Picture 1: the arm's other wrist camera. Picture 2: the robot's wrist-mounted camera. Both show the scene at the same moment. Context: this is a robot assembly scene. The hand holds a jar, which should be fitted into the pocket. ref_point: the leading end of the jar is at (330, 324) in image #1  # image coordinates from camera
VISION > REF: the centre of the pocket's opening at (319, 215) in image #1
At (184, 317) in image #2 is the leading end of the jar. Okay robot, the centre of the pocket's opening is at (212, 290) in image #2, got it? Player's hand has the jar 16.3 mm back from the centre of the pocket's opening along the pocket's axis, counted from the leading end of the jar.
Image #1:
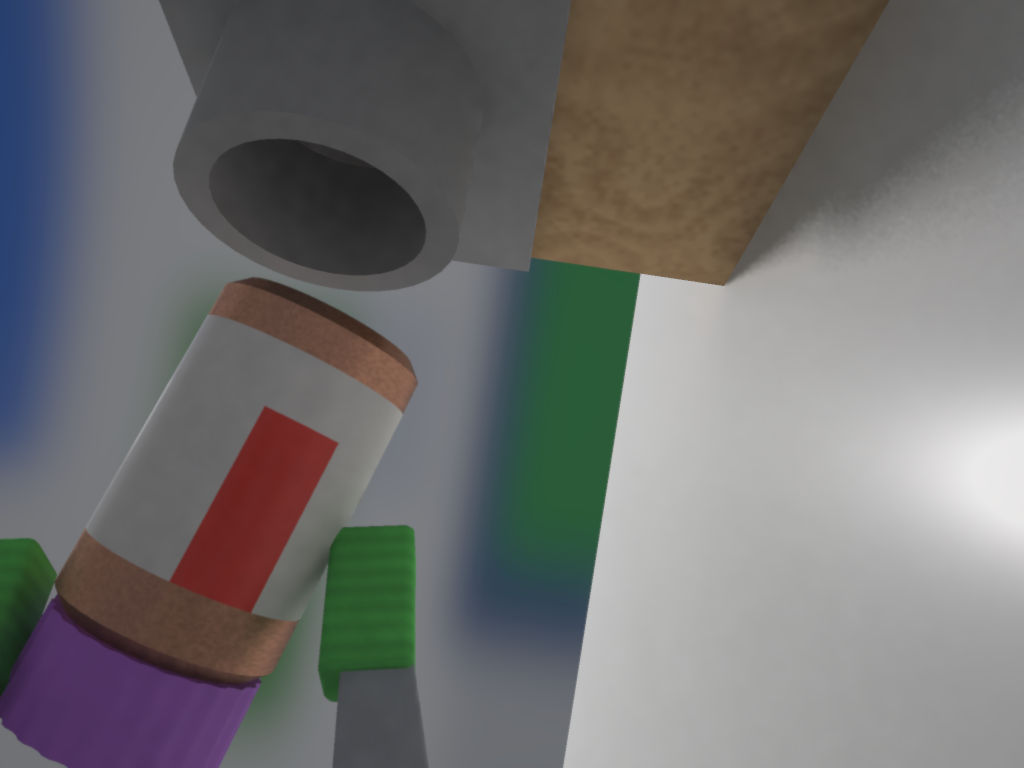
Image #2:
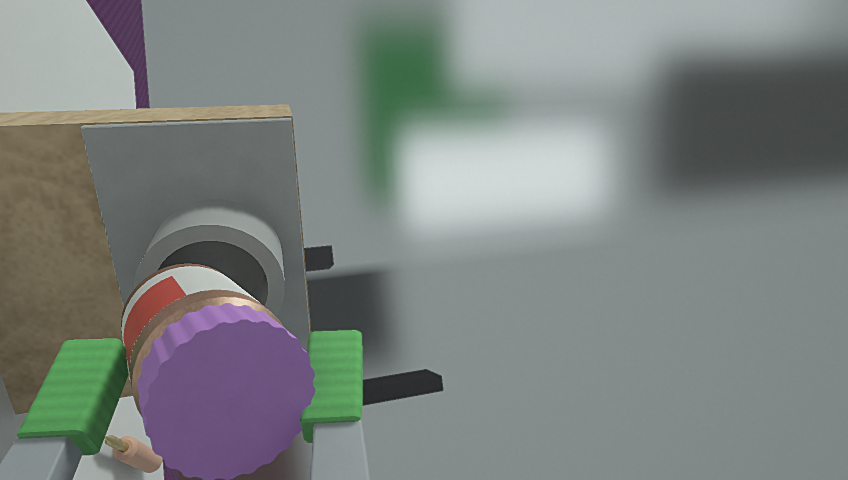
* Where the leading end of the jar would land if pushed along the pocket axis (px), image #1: (356, 226)
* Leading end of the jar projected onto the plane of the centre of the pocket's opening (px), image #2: (192, 288)
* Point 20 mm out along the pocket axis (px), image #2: (205, 326)
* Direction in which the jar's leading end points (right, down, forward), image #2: [-0.54, -0.11, 0.84]
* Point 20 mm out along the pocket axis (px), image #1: (284, 338)
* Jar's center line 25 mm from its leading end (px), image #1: (239, 494)
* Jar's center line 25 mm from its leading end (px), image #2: (202, 344)

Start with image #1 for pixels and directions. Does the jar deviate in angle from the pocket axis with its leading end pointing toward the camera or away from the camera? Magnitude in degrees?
17 deg toward

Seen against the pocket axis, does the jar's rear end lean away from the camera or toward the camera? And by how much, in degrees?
17 deg away

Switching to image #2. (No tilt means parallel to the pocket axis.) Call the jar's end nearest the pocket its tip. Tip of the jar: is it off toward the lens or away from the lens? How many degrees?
Away from the lens, 17°

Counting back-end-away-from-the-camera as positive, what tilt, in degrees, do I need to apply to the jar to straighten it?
17 degrees

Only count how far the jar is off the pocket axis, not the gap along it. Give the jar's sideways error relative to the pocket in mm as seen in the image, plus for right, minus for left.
-5.2 mm

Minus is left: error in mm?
-5.2 mm
